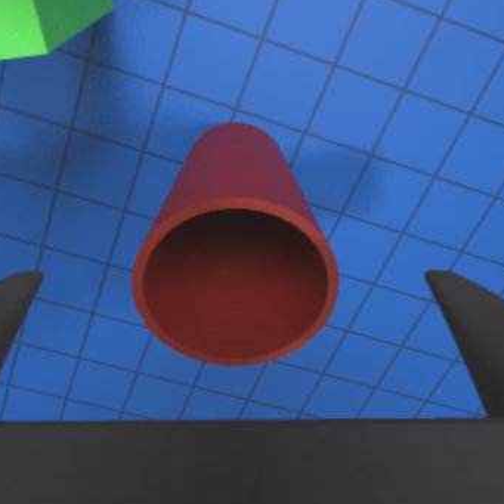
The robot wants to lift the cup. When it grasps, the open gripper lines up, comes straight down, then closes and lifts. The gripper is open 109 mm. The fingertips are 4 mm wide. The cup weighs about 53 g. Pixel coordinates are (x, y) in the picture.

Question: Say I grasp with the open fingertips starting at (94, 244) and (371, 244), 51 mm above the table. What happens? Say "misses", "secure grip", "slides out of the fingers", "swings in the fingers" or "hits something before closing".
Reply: secure grip
